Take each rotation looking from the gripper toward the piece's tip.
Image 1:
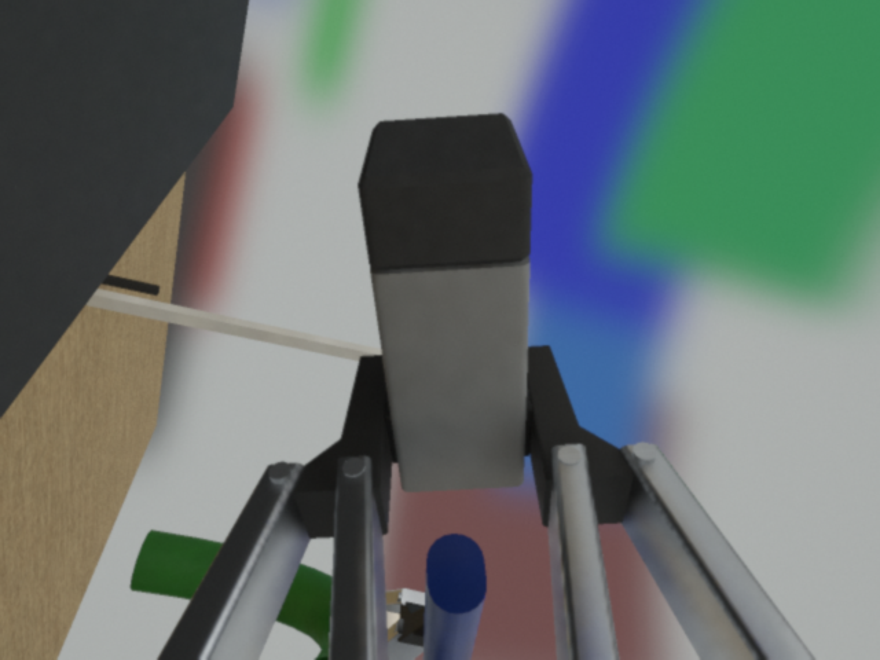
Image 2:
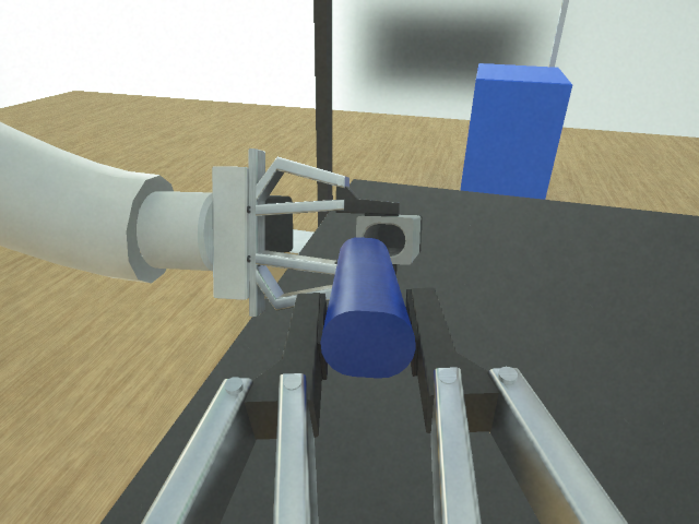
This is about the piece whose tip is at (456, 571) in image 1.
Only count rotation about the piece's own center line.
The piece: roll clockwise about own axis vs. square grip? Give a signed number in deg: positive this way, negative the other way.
6.4
